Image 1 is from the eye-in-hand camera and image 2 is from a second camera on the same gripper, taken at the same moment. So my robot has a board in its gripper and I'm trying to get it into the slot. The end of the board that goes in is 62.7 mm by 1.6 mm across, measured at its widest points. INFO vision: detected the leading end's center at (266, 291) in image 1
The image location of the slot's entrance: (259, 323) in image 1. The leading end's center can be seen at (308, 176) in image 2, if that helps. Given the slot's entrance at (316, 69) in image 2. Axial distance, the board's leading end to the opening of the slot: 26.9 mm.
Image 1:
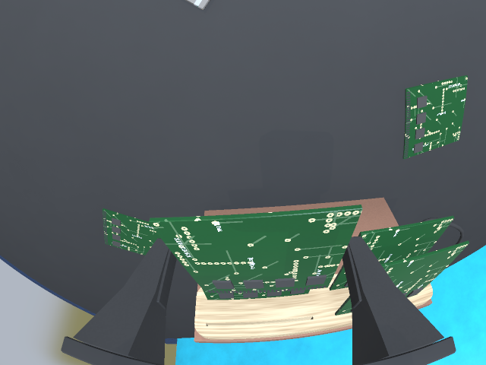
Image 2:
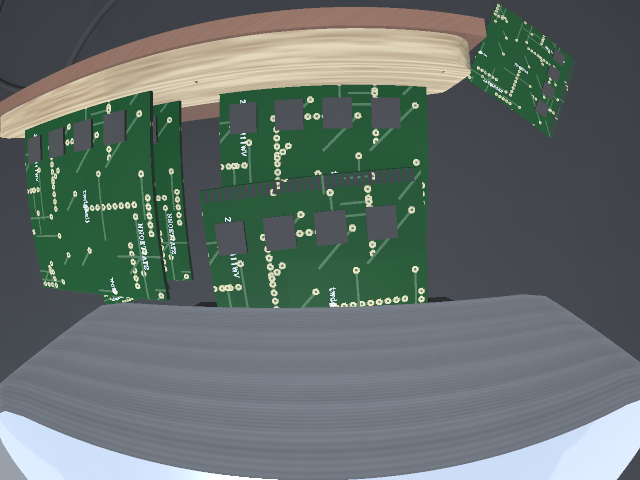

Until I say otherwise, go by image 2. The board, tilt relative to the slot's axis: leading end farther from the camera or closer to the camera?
farther
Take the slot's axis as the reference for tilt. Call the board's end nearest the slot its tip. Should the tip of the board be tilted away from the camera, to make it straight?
No
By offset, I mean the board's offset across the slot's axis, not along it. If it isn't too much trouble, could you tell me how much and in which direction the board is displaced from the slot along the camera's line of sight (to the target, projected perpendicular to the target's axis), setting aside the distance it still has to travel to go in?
10 mm away from the camera
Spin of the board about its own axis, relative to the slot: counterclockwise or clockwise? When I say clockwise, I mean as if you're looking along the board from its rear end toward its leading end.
clockwise
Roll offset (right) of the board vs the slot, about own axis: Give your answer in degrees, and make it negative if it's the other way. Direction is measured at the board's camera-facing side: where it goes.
4
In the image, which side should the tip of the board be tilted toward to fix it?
Right
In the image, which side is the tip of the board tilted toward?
Left
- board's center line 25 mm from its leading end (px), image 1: (262, 272)
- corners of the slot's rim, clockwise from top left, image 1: (207, 322), (311, 316), (312, 319), (206, 326)
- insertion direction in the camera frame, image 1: [0.05, 0.75, 0.66]
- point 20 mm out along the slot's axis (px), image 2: (318, 148)
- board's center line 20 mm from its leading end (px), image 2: (316, 248)
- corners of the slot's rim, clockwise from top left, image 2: (195, 81), (442, 70), (440, 73), (199, 83)
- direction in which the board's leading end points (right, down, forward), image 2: [-0.10, -0.98, -0.15]
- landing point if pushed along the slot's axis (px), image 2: (306, 80)
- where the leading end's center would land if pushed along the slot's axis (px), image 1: (264, 307)
